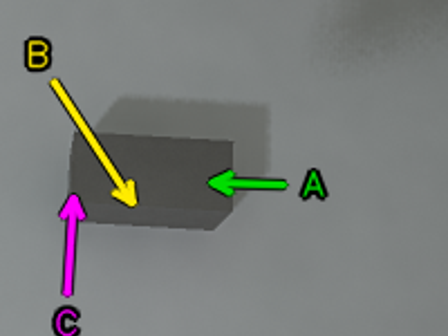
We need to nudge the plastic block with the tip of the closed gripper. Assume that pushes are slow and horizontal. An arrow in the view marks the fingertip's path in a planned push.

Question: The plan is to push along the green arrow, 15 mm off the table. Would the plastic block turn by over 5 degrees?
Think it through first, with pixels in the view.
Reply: The push goes from (283, 184) to (212, 182).
In the view, it goes mostly left.
The center of mass is at (146, 182).
The push's line passes through the center of mass.
Pushing left, through the center of mass, slides it with almost no turn.
Answer: No
